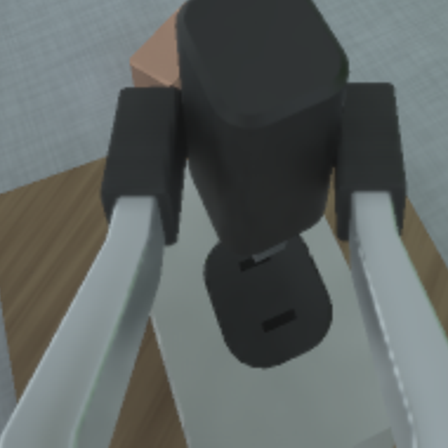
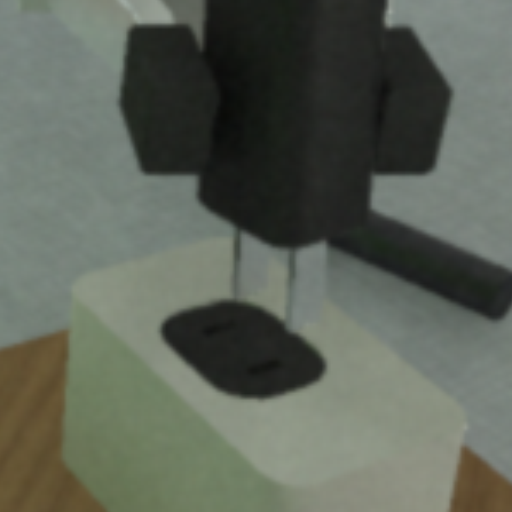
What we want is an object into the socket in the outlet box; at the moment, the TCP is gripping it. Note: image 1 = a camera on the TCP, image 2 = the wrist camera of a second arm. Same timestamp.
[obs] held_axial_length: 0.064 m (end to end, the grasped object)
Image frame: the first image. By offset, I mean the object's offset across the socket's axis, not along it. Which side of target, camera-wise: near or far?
Far.
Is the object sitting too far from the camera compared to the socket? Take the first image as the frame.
Yes
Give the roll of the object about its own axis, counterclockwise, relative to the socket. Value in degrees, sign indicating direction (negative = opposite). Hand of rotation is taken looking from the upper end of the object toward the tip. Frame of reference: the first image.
4
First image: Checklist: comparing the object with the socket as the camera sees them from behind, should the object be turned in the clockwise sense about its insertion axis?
Yes
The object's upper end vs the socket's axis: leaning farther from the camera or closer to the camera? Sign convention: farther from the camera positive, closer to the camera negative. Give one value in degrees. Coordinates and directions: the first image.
-5
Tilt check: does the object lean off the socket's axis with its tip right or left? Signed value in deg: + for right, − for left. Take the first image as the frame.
-2
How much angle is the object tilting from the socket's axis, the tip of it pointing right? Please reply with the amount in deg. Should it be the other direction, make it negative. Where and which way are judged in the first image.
-2
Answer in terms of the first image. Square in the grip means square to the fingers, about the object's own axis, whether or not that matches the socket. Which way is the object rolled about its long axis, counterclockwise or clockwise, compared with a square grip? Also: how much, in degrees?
counterclockwise, 26°
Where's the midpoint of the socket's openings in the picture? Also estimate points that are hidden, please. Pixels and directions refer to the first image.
x=267, y=289
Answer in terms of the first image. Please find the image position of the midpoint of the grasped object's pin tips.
x=254, y=223
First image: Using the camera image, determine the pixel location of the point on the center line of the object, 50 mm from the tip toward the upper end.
x=259, y=88
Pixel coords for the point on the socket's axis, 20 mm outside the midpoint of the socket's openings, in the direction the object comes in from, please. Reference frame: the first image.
x=266, y=242
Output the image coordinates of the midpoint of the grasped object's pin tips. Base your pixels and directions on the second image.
x=275, y=309
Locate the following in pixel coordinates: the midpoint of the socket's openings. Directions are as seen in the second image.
x=242, y=347
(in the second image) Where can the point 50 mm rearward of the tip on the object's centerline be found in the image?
x=294, y=15
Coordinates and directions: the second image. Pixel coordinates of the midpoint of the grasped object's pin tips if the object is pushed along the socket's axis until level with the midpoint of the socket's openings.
x=267, y=373
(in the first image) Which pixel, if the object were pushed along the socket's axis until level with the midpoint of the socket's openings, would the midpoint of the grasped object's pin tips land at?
x=256, y=252
